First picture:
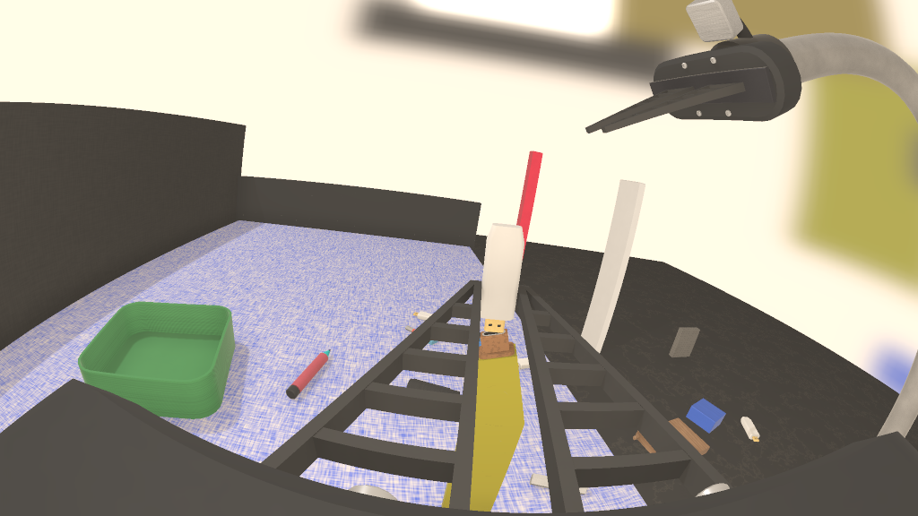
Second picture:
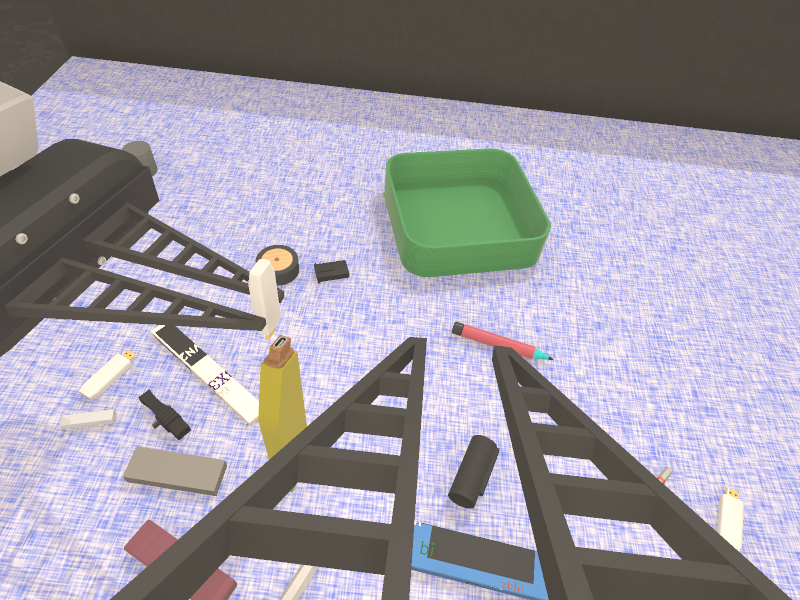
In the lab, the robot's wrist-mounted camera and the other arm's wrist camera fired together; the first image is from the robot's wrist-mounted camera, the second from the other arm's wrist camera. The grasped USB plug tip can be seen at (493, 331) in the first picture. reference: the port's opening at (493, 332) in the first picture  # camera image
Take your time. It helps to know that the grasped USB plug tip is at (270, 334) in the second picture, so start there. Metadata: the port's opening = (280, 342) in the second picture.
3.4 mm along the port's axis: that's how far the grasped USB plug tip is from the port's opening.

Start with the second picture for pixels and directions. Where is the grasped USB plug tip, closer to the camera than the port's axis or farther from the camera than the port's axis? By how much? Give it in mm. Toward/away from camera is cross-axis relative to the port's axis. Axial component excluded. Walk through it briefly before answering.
The second picture: leading end at (270, 334), port at (280, 342)
The first picture: leading end at (493, 331), port at (493, 332)
Let g be the gap along the axis, d the offset away from the second picture's camera, and s the offset to the right in the second picture
s ≈ -4.9 mm
In the second picture it looks 3.8 mm out along the axis: 0.79 g + 0.61 d + 0.01 s = 3.8
In the first picture it looks 0.1 mm across the axis (right is positive): -0.93 d - 0.37 s = 0.1
Solving: g = 3.4 mm, d = 1.8 mm
=> 1.8 mm farther

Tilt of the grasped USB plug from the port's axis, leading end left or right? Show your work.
Leading end at (270, 334)
30 mm back along its center line: (263, 291)
If it were straight, that would be at (273, 282)
The difference has a component of 9.0 px left
At about 2.23 px/mm, that's 9.0 / 2.23 = 4.0 mm
Its rear end leans asin(4.0 / 30) = 8° that way, so its leading end points right
=> Right

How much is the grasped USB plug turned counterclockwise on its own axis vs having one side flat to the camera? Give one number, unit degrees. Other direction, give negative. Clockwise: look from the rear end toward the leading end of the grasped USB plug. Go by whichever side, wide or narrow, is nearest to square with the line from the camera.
-34

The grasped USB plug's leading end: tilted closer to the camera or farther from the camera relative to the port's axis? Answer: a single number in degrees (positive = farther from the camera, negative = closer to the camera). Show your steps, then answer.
If it were straight, the grasped USB plug would be seen about 53° from end-on
It's seen about 41° from end-on
Its rear end leans 53 - 41 = 12° closer to the camera, so its leading end points farther from the camera
=> +12

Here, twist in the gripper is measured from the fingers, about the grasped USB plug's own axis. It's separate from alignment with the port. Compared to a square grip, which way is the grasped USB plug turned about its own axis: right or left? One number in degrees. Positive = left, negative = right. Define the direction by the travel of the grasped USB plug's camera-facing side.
0
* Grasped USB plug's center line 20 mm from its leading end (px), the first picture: (499, 286)
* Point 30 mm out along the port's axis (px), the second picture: (283, 291)
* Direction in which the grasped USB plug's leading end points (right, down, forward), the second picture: [-0.06, 0.69, 0.72]
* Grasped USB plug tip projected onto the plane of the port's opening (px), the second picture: (270, 339)
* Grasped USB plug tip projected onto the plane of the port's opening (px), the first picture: (494, 338)

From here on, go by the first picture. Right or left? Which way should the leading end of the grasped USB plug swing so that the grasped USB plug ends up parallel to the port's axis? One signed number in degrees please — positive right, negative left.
+15
